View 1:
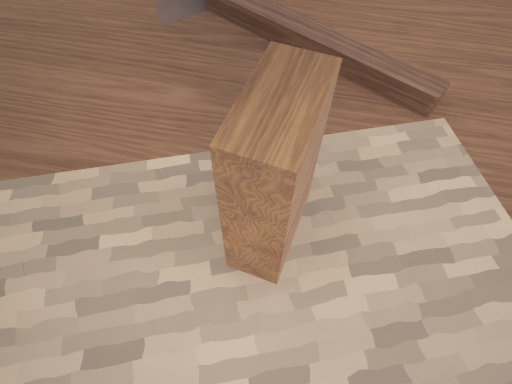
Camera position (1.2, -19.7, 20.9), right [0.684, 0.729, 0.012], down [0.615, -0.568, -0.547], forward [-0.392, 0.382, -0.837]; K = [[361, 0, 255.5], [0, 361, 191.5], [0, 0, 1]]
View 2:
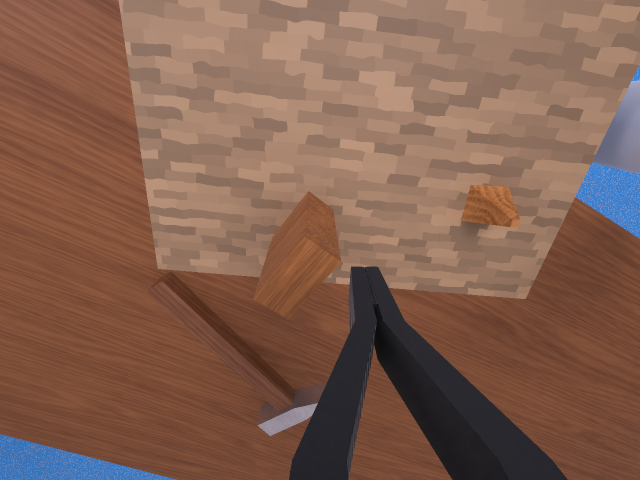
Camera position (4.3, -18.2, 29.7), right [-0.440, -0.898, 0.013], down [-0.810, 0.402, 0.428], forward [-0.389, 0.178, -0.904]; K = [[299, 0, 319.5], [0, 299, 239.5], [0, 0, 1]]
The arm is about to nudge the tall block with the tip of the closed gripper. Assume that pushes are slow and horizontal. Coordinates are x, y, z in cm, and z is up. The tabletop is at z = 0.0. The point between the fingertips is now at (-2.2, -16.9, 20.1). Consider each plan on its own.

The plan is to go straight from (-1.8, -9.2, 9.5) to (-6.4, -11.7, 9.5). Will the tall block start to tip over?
Yes

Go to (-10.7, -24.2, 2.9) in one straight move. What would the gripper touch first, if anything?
Nothing
